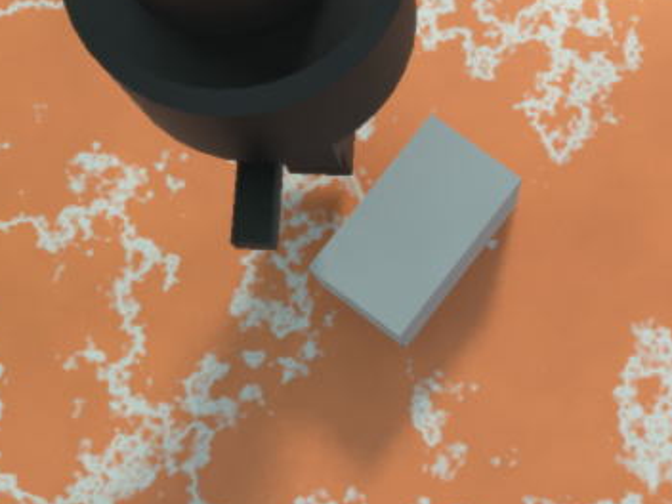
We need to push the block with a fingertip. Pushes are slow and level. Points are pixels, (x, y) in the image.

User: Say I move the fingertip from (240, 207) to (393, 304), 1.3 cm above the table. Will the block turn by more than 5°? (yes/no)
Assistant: yes
